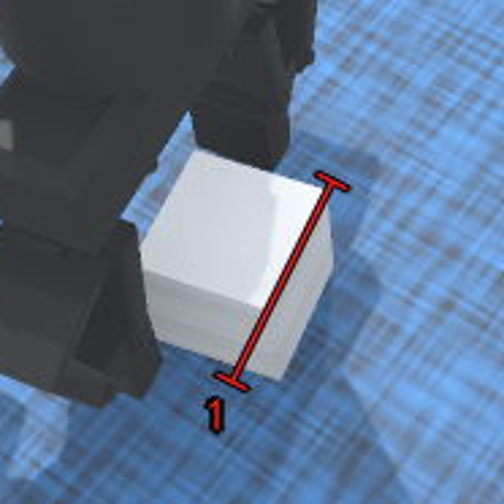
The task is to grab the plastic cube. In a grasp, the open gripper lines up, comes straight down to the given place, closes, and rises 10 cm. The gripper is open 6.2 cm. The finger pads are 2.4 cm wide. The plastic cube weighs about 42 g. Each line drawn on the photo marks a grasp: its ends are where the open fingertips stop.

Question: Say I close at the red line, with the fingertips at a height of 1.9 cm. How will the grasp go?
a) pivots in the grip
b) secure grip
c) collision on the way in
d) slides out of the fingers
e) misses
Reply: b
